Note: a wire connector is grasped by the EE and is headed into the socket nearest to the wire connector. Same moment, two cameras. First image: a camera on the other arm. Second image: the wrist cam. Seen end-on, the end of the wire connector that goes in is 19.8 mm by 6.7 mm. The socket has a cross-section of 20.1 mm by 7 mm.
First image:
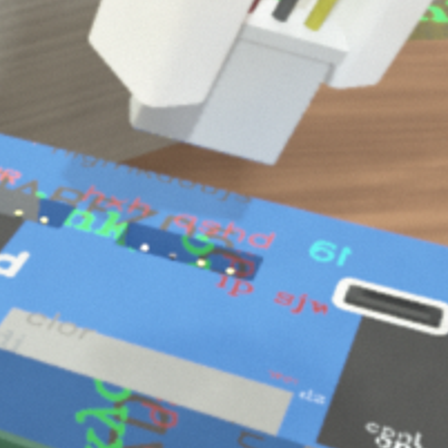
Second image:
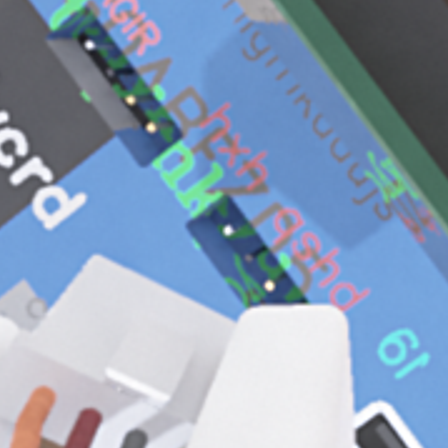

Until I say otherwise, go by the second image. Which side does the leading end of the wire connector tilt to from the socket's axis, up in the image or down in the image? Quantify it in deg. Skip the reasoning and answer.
Up, 13°
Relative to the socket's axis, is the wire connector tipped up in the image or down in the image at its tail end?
Down
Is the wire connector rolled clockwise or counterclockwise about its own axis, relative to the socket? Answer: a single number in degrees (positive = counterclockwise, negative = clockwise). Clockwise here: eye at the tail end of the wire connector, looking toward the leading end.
+22
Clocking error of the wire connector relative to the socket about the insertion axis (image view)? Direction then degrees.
CCW 22 deg
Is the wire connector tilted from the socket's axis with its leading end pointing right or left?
Left
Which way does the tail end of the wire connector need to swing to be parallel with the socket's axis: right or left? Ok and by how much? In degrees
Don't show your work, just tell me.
Left, 8°
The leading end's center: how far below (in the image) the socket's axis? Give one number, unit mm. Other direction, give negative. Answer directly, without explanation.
+0.4
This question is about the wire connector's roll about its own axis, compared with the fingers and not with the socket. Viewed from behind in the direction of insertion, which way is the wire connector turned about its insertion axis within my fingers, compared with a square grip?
Clockwise
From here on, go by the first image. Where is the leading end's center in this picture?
(201, 132)
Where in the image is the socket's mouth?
(188, 250)
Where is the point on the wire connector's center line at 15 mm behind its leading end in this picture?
(250, 37)
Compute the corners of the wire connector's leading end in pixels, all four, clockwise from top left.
(129, 99), (269, 137), (274, 167), (130, 128)
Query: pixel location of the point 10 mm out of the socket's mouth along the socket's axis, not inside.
(199, 190)
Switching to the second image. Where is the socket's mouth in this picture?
(254, 274)
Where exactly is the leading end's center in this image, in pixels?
(171, 321)
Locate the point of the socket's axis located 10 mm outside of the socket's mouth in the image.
(224, 295)
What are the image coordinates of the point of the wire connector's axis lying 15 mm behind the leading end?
(126, 405)
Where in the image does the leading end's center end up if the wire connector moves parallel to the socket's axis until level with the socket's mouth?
(239, 277)
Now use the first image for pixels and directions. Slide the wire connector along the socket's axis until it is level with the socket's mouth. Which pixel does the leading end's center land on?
(179, 255)
